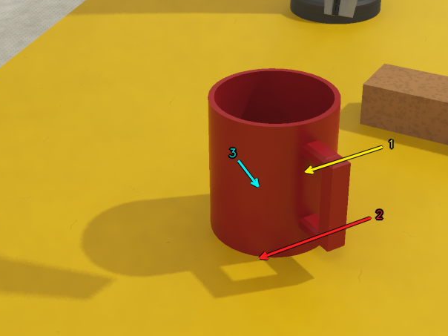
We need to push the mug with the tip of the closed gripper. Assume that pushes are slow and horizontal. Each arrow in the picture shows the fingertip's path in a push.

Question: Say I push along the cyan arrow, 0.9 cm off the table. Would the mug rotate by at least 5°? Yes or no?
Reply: No
